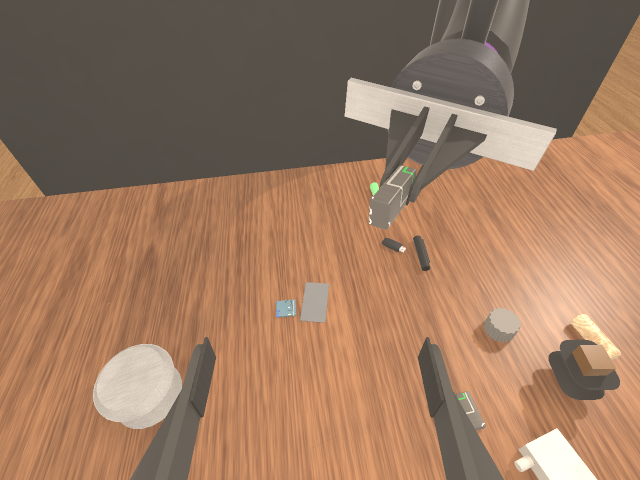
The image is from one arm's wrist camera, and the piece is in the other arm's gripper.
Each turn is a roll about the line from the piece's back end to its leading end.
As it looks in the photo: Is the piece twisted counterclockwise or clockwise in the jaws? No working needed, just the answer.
counterclockwise

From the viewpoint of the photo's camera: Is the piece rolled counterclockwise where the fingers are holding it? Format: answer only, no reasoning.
yes
